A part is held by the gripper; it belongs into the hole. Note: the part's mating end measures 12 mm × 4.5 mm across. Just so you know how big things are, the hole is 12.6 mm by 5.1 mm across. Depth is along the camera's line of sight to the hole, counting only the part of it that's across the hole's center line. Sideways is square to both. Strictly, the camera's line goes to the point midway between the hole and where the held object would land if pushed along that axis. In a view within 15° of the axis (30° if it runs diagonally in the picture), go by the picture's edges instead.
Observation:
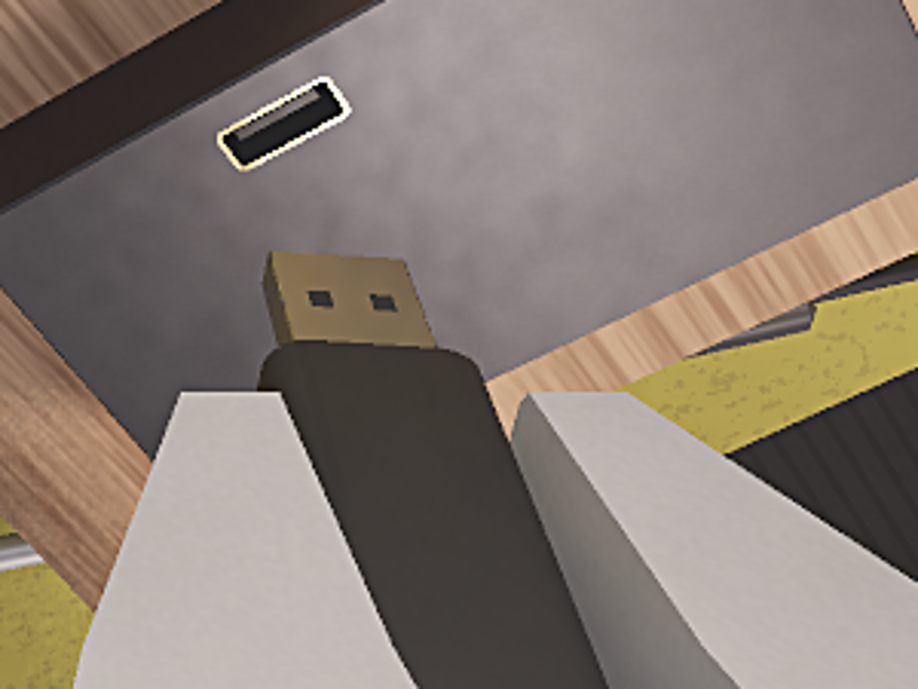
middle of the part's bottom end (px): (331, 270)
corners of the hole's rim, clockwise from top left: (219, 137), (324, 79), (346, 111), (242, 168)
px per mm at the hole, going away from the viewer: 7.4
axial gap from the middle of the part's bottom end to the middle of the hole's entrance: 24.8 mm
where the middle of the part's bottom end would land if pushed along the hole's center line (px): (253, 108)
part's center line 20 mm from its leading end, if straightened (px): (418, 450)
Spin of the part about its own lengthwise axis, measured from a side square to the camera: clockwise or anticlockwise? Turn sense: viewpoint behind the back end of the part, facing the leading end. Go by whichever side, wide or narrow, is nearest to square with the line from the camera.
clockwise
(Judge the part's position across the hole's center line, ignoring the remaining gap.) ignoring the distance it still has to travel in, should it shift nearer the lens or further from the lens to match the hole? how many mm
further from the lens, 3.5 mm
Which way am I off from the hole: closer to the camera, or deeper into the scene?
Closer to the camera.
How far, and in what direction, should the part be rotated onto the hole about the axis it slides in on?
36 degrees counterclockwise
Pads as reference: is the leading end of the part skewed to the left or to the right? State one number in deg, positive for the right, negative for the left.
5
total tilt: 6 degrees
